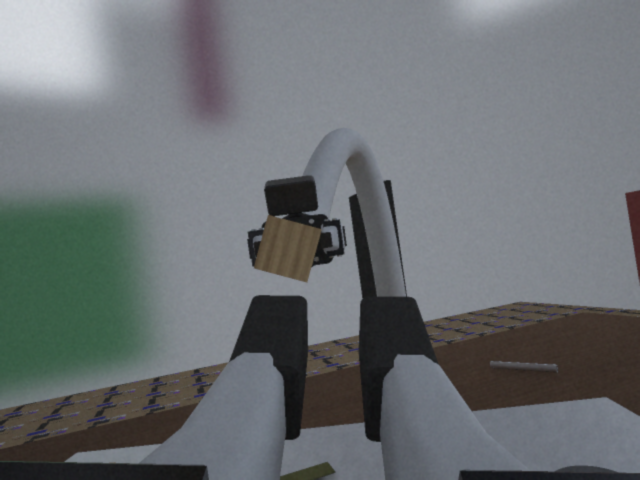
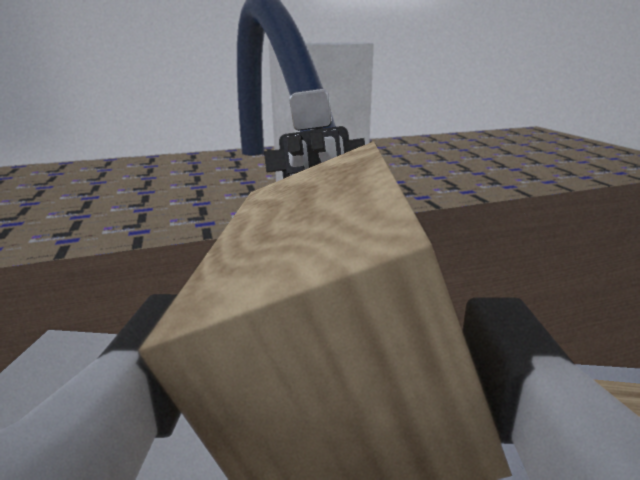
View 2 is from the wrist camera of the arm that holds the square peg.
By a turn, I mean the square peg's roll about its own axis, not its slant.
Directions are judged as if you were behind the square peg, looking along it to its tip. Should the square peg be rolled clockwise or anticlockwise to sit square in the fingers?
Clockwise
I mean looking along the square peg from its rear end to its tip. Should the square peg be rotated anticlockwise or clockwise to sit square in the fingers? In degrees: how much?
Clockwise, 23 degrees
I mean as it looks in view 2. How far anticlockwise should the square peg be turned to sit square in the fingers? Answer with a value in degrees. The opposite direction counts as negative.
-23
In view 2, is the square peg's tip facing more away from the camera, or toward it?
Away
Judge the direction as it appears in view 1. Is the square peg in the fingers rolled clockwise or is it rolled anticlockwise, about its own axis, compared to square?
Clockwise
